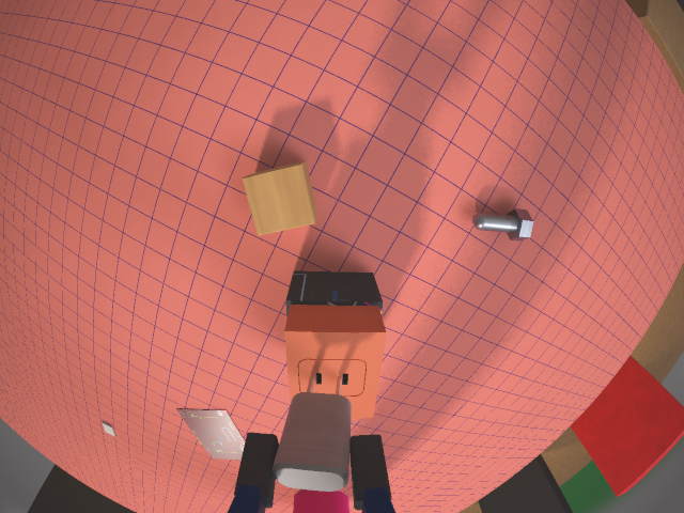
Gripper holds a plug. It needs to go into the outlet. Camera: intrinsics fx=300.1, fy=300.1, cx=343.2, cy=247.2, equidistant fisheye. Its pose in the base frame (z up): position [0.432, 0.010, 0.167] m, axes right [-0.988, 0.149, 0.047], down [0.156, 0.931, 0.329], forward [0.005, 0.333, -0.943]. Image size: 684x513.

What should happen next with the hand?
Tilt the plug's tail end 5° right and 6° to the far side, pivoting on its leading end. Move the plug 3.1 mm right. Then guide it straight in.
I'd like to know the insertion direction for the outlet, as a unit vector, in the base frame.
[0.00, 0.00, -1.00]
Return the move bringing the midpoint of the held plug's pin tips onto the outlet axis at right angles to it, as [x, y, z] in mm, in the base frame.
[-3.0, 0.8, 0.0]
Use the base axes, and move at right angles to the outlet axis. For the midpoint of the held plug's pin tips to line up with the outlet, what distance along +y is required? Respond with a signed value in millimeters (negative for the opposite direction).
+0.8
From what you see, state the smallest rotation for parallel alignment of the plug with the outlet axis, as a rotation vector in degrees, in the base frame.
[-7, -4, 0]
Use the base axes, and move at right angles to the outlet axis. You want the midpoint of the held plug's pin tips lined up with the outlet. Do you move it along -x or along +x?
-x
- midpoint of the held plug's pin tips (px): (325, 380)
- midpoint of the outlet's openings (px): (332, 379)
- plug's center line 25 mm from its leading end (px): (319, 416)
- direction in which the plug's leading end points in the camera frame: [0.04, -0.23, 0.97]
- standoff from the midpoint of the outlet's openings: 1.1 mm
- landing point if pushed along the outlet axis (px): (325, 378)
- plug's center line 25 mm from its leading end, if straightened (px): (325, 420)
